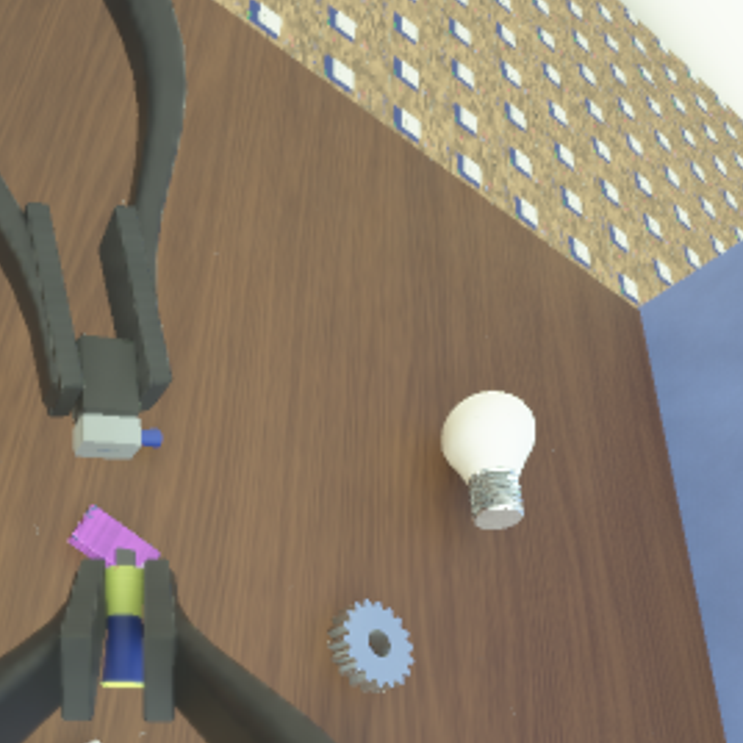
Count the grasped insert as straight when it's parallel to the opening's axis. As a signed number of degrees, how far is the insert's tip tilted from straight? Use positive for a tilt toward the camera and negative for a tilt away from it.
-6°
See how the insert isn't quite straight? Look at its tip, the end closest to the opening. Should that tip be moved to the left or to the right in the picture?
Left
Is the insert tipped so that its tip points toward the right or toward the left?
Its tip points toward the right.
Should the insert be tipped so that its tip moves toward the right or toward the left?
Its tip should move toward the left.
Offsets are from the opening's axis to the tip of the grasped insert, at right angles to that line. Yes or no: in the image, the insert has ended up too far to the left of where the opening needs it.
No
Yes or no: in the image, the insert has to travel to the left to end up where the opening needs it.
Yes
